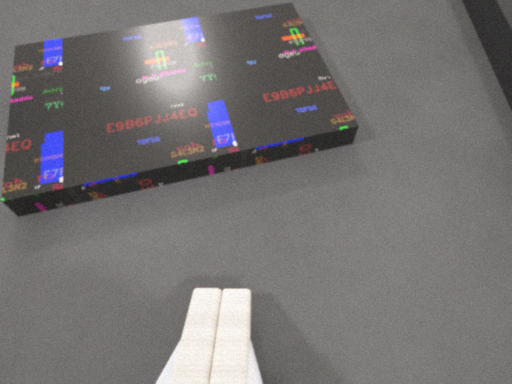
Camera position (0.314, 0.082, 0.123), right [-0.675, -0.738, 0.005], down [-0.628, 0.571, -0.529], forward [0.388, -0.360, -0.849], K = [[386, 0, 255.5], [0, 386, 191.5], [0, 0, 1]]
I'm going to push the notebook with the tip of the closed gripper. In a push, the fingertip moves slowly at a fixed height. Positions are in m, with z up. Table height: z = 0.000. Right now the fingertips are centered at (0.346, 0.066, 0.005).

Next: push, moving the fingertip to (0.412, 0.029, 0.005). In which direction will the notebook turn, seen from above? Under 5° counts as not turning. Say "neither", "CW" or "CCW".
neither

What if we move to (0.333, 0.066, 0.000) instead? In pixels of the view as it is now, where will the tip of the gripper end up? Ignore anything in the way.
(250, 335)

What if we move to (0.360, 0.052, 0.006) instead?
(227, 241)
